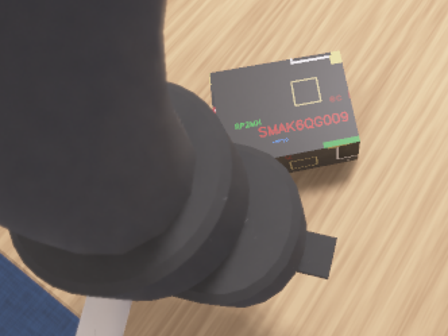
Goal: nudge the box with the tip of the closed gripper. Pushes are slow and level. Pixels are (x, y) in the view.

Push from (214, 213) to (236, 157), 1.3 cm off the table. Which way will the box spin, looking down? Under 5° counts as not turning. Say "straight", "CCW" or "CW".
CW
